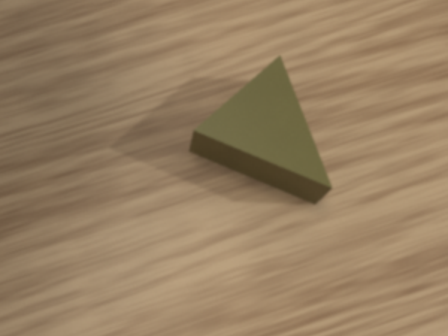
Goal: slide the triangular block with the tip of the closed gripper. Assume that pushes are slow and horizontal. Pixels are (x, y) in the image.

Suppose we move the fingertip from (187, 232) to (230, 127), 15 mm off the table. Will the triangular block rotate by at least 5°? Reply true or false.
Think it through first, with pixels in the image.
In the image, it goes mostly up.
The center of mass is at (262, 134). Projected to the push's height, it's at (264, 130).
The push's line passes left of the center of mass.
Pushing up, left of the center of mass, turns it clockwise.
Answer: true
